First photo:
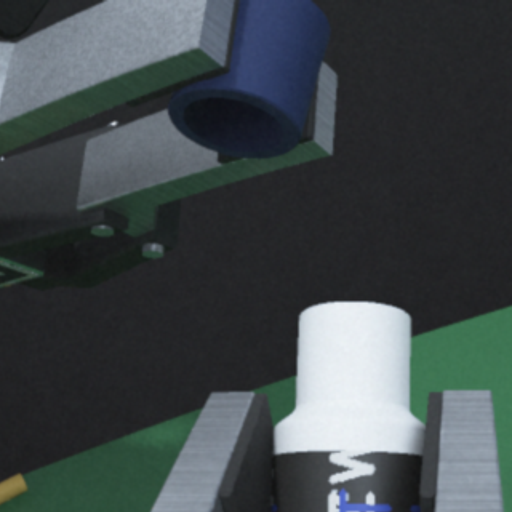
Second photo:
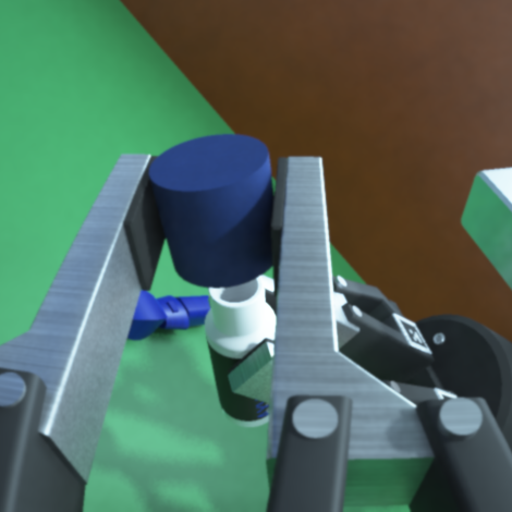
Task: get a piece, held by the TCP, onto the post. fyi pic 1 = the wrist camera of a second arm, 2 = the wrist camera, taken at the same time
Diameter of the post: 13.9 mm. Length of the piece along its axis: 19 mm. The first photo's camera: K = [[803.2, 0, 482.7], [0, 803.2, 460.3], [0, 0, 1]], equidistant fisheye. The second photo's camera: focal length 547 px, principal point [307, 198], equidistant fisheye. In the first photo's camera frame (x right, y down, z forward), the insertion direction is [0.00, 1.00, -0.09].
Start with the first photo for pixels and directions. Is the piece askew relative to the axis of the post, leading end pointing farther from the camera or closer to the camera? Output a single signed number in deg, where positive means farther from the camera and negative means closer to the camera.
-1

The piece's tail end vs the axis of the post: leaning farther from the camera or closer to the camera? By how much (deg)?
farther, 1°

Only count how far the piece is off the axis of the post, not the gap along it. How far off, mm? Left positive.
18.4 mm

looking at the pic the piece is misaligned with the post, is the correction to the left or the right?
to the right

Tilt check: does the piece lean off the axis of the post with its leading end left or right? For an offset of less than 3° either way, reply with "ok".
left

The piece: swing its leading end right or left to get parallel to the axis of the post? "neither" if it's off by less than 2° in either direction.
right

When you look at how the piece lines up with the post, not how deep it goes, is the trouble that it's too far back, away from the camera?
Yes

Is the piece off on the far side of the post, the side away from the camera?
Yes
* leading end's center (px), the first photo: [233, 126]
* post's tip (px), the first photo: [355, 317]
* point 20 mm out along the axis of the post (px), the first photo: [361, 172]
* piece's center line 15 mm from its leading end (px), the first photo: [259, 45]
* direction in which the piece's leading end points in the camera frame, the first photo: [-0.15, 0.98, -0.15]
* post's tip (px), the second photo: [235, 285]
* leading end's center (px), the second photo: [226, 253]
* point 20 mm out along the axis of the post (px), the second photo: [229, 225]
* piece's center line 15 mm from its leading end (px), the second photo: [212, 183]
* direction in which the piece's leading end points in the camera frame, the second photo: [0.09, 0.85, 0.52]
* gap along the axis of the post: 30.7 mm
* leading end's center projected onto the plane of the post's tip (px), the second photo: [238, 351]
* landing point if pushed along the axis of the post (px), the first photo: [213, 328]
